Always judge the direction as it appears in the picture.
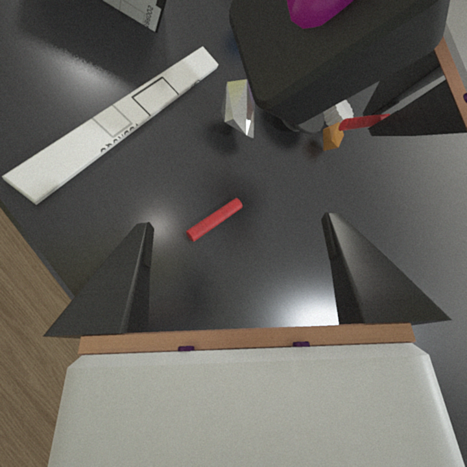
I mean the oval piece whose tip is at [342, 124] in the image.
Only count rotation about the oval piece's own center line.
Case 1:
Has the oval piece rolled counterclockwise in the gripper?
yes

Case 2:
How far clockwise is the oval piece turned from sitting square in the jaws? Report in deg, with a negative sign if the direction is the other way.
-21
